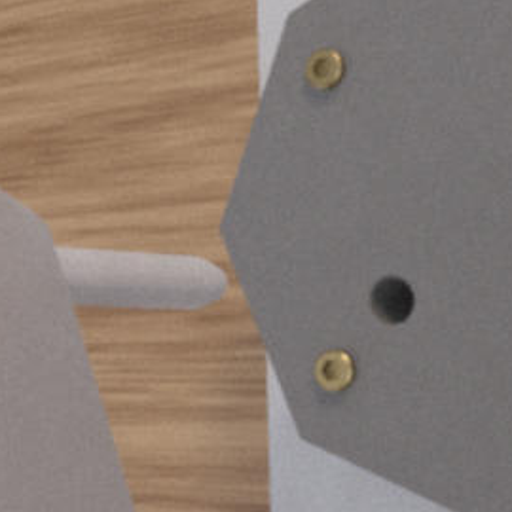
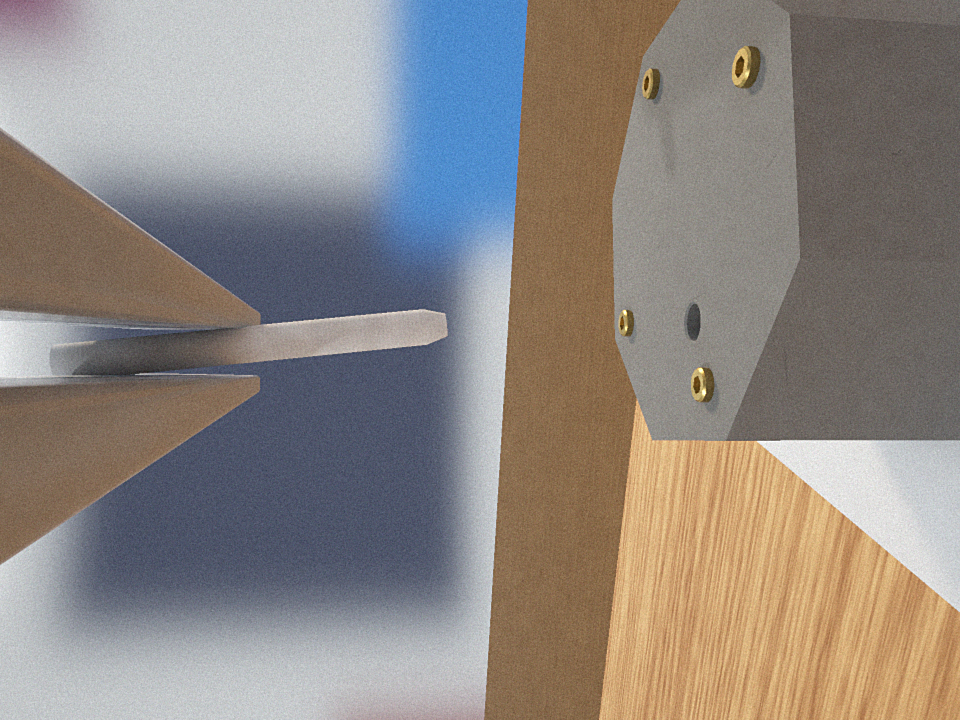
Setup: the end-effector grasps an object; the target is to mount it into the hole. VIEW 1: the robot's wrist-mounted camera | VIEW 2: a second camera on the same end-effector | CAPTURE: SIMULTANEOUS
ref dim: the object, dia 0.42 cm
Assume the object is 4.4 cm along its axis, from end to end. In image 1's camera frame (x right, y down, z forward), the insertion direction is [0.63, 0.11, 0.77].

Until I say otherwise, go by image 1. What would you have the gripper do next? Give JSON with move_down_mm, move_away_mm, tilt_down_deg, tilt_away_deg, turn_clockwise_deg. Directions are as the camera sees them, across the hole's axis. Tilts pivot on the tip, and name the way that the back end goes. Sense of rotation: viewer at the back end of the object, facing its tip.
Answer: {"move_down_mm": -0.4, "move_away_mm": -0.7, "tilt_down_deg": -3, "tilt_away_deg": -6, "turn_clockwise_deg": 0}
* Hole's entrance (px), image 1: (390,300)
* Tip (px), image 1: (213,283)
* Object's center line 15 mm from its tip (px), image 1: (87,277)
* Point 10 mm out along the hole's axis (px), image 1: (342,294)
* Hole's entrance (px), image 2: (692,322)
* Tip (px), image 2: (446,324)
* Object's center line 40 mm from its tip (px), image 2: (96,359)
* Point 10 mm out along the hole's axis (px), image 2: (614,321)
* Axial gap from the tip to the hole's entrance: 31 mm
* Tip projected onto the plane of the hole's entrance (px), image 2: (692,329)
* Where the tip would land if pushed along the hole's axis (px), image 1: (383,303)
